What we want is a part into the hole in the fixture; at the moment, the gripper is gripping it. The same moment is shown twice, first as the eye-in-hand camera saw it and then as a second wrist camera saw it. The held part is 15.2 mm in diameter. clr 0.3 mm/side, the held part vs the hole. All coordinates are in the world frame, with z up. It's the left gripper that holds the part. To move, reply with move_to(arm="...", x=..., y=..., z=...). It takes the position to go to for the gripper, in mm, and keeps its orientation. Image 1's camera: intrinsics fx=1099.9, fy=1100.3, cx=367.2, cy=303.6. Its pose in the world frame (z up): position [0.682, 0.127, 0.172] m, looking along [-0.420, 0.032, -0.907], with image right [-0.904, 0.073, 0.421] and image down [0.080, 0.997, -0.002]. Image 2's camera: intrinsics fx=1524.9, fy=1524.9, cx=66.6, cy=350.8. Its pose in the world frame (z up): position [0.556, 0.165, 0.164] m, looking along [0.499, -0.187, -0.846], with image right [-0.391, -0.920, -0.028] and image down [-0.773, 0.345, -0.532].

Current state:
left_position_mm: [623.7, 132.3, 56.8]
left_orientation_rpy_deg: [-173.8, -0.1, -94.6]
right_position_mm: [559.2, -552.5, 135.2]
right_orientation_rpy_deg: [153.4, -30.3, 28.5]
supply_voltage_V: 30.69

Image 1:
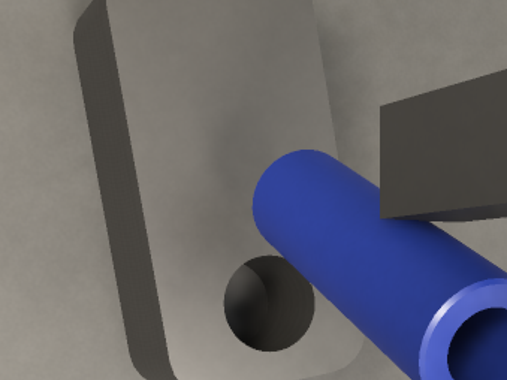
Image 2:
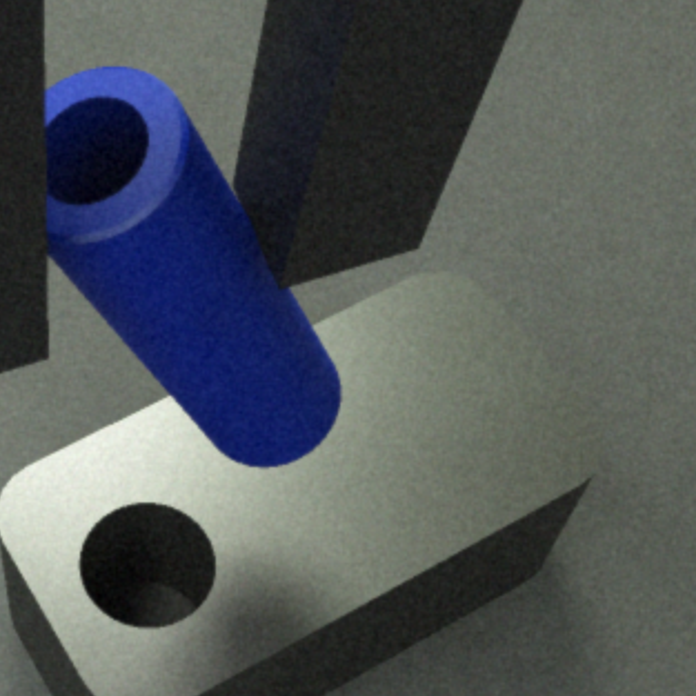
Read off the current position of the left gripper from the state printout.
[623.7, 132.3, 56.8]

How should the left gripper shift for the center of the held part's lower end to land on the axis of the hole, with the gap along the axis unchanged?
move_to(arm="left", x=621.3, y=147.0, z=56.8)

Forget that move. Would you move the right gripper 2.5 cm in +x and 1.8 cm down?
move_to(arm="right", x=584.2, y=-552.5, z=117.2)
